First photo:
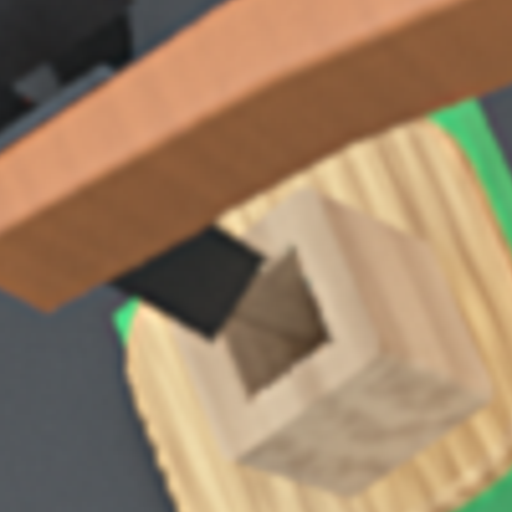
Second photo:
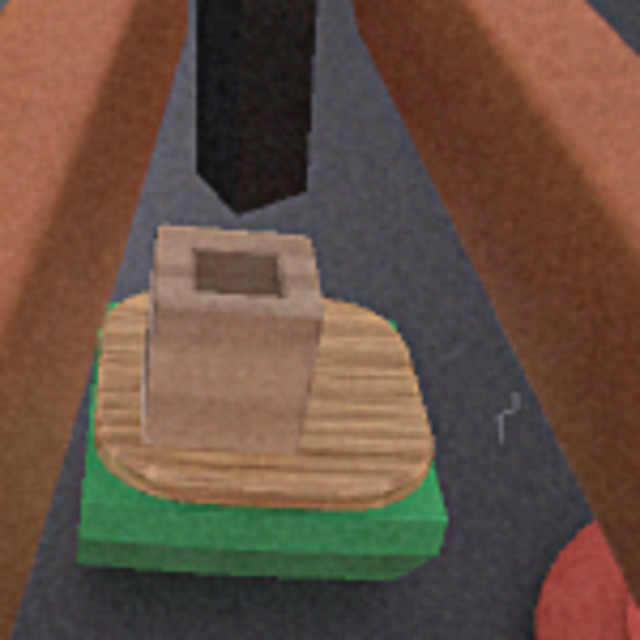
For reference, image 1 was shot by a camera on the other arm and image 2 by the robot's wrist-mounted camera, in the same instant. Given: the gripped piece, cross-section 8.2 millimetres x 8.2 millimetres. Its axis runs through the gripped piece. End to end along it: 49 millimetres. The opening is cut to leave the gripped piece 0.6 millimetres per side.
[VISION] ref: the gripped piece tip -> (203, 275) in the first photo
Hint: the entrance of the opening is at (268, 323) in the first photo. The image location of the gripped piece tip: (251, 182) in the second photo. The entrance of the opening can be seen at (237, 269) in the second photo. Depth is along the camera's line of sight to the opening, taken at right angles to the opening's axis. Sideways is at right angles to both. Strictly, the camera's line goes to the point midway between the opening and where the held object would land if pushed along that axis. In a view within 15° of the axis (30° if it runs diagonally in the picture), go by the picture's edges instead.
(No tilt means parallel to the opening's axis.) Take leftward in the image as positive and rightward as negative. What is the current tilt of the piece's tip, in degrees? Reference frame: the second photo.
-5°
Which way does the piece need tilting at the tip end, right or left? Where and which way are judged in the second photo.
Left
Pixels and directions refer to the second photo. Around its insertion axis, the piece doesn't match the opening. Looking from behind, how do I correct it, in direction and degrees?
Clockwise by 28°
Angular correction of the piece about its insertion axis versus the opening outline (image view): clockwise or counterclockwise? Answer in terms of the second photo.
clockwise
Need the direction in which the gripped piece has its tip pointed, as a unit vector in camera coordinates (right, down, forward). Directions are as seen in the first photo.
[0.42, 0.07, 0.91]
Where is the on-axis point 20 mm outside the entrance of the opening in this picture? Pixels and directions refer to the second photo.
(260, 102)
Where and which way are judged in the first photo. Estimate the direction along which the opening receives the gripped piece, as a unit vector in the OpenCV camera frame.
[0.59, 0.08, 0.80]
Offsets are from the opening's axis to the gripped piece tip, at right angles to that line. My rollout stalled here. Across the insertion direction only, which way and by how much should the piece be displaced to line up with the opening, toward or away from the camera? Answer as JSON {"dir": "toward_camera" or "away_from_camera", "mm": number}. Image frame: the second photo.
{"dir": "away_from_camera", "mm": 2.2}
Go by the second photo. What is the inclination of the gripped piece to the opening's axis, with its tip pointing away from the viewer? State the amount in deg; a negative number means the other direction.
+11
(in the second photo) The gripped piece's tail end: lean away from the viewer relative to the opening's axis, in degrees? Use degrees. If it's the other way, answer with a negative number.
-11
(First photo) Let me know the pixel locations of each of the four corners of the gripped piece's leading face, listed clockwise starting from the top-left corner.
(194, 206), (269, 257), (213, 344), (139, 294)
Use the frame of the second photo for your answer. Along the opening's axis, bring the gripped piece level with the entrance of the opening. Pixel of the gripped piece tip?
(237, 280)
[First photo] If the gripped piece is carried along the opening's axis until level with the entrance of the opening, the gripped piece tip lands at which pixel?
(288, 310)
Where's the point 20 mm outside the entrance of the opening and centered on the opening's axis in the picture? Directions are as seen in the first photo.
(121, 265)
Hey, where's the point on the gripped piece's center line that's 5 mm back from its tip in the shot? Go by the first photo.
(177, 259)
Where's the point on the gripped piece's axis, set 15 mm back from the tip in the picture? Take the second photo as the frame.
(255, 60)
